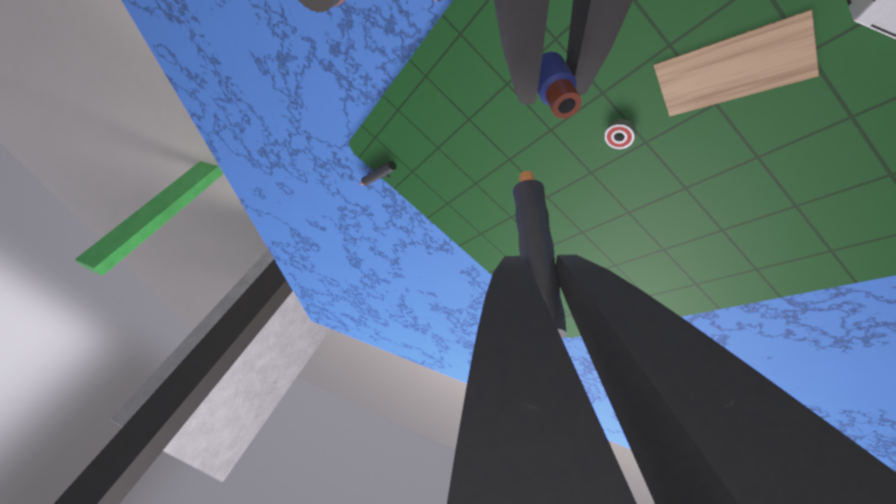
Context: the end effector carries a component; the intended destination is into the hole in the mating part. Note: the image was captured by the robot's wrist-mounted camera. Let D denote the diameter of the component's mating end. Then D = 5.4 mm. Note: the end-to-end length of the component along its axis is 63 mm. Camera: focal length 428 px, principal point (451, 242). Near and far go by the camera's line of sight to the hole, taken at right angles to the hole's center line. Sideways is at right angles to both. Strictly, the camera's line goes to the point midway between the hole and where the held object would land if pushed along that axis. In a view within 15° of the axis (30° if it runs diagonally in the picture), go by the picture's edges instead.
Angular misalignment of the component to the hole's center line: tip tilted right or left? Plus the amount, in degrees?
10° right

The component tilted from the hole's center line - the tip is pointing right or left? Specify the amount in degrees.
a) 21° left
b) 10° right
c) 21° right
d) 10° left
b

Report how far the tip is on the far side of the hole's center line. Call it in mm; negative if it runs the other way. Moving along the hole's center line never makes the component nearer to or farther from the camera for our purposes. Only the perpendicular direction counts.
18.3

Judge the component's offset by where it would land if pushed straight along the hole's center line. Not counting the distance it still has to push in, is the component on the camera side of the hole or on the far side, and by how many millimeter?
On the far side, 18.3 mm.
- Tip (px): (526, 175)
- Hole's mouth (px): (566, 105)
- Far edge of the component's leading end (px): (528, 179)
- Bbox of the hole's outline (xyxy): [558, 98, 575, 113]
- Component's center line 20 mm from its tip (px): (532, 218)
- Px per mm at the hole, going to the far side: 2.3
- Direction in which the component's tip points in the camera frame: [-0.01, -0.84, 0.55]
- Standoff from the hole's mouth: 3.8 mm
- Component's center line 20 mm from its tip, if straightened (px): (541, 215)
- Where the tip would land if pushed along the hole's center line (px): (523, 168)
